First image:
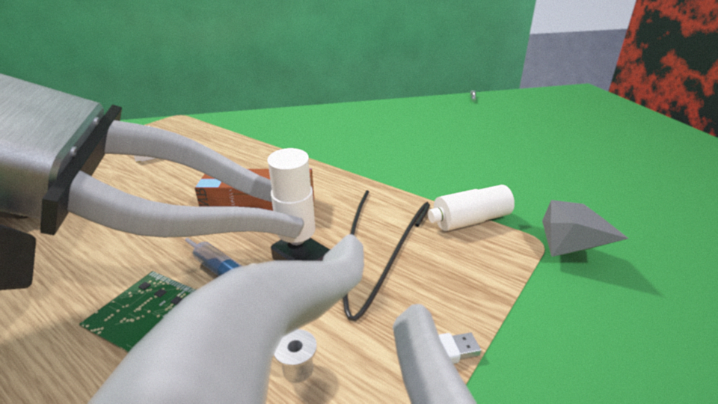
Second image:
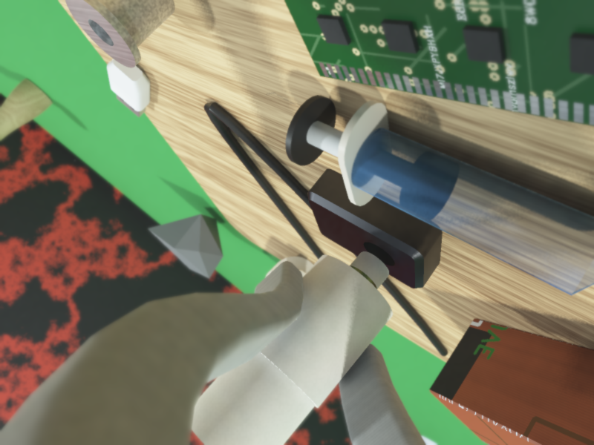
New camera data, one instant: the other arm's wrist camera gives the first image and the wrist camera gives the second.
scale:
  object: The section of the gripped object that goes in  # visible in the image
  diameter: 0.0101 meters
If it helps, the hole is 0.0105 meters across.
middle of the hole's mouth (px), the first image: [295, 244]
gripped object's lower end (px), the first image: [297, 240]
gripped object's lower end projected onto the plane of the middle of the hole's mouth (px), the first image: [297, 242]
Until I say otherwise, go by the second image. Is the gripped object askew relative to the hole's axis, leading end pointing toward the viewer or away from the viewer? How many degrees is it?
away, 2°
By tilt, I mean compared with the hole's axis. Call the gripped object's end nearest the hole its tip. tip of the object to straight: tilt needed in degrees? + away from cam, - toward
-2°
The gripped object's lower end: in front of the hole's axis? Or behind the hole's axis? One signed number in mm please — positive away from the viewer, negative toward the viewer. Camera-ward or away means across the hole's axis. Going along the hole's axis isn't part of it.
2.0
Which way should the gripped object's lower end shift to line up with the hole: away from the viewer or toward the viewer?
toward
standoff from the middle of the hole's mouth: 2.2 mm
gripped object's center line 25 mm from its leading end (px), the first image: [293, 210]
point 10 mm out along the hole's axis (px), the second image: [358, 281]
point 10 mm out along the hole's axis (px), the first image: [293, 232]
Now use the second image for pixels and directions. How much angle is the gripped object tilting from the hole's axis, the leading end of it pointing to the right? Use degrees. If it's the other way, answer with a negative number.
4
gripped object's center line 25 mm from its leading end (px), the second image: [318, 330]
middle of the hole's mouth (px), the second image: [378, 254]
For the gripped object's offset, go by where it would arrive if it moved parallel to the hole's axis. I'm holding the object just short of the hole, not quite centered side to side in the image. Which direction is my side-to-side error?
Rightward.
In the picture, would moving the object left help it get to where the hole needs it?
Yes
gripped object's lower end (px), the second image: [375, 263]
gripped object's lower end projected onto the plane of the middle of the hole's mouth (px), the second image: [379, 257]
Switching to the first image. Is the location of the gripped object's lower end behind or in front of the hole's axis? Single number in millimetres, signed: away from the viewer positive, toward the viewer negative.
1.3
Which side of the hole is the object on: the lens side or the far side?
the far side
